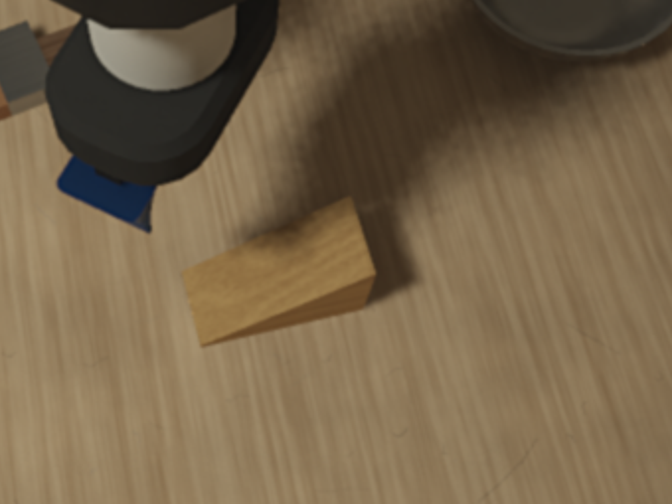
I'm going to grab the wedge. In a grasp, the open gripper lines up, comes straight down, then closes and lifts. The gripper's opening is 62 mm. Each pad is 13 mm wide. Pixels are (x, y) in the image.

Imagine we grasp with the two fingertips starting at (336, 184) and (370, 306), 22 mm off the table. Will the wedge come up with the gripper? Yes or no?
Yes
